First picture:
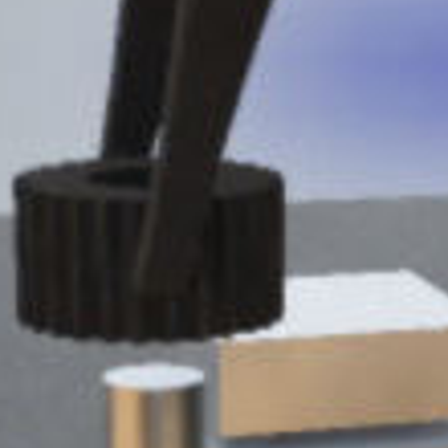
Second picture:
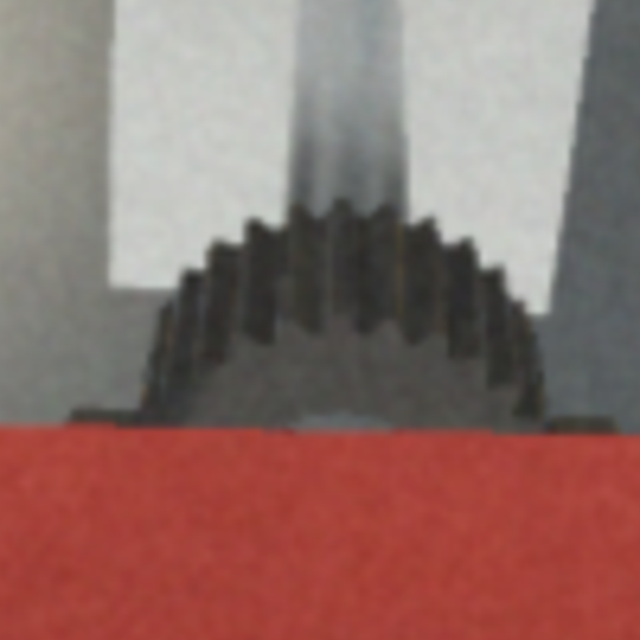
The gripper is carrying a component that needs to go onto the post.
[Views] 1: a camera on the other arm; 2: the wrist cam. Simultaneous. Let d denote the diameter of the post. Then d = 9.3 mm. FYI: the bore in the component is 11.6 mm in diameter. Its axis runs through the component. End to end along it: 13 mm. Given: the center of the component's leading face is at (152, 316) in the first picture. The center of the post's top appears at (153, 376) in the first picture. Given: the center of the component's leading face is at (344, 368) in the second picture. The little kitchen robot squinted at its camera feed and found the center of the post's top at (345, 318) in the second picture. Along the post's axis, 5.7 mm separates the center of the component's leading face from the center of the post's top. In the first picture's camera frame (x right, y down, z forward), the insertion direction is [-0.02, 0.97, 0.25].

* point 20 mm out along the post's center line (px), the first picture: (149, 162)
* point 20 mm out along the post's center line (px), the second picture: (341, 510)
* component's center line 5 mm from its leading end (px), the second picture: (343, 414)
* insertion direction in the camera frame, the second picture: [0.03, -0.49, 0.87]
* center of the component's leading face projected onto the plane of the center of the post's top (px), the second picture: (345, 318)
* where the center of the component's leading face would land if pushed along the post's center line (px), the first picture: (153, 376)

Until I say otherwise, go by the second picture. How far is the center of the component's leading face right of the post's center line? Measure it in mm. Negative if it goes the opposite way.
0.0

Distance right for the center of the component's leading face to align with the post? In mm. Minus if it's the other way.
0.0

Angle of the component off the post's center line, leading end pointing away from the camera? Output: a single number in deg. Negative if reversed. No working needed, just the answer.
0.0
